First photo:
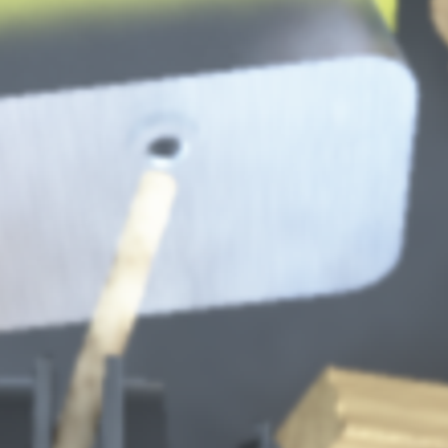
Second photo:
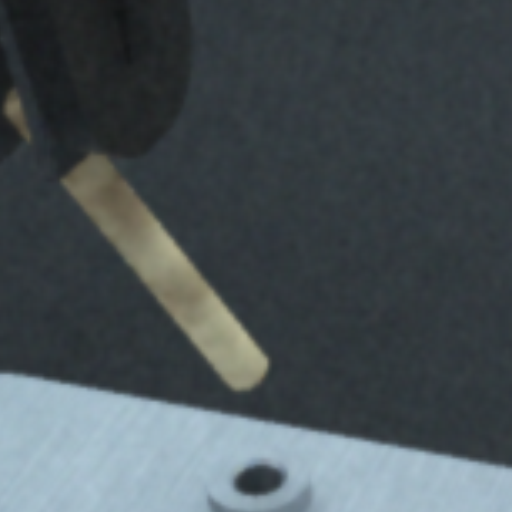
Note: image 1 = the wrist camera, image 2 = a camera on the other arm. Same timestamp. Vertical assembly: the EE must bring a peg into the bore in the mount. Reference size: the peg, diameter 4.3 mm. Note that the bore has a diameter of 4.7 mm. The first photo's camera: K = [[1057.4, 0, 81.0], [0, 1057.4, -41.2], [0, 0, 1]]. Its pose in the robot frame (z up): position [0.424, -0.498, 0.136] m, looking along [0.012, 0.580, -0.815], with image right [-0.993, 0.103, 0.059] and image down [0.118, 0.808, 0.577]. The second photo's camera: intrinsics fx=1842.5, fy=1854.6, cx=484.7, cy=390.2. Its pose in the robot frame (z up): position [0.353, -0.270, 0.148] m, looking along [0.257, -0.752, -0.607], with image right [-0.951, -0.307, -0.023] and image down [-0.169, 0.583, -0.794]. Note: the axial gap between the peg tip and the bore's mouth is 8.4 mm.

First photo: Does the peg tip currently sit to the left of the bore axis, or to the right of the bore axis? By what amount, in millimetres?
left, 1.3 mm
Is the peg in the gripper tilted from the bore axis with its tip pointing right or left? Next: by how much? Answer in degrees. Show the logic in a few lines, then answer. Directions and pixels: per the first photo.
Tip at (160, 176)
30 mm back along its center line: (84, 405)
If it were straight, that would be at (194, 388)
The difference has a component of 114.8 px left
At about 9.24 px/mm, that's 114.8 / 9.24 = 12.4 mm
Its rear end leans asin(12.4 / 30) = 24° that way, so its tip points right
Answer: right, 24°
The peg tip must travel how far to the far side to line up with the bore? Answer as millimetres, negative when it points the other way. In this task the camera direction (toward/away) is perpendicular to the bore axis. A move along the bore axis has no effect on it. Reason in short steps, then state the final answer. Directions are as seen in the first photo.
The first photo: tip at (160, 176), bore at (166, 150)
The second photo: tip at (252, 378), bore at (258, 476)
Let g be the gap along the axis, d the offset away from the first photo's camera, and s the offset to the right in the first photo
s ≈ -1.3 mm
In the first photo it looks 3.0 mm out along the axis: 0.72 g + 0.69 d = 3.0
In the second photo it looks 9.3 mm out along the axis: 0.77 g - 0.58 d - 0.27 s = 9.3
Solving: g = 8.3 mm, d = -4.4 mm
Answer: 4.4
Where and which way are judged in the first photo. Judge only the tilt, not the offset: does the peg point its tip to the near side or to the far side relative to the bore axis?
near side
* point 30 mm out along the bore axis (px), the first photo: (198, 341)
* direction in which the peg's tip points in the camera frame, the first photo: [0.33, -0.73, 0.60]
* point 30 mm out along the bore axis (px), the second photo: (224, 208)
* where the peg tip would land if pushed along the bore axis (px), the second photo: (261, 446)
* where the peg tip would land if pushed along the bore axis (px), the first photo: (153, 129)
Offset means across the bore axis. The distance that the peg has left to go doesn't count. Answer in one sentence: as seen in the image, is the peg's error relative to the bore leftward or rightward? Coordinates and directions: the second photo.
Its error is rightward.
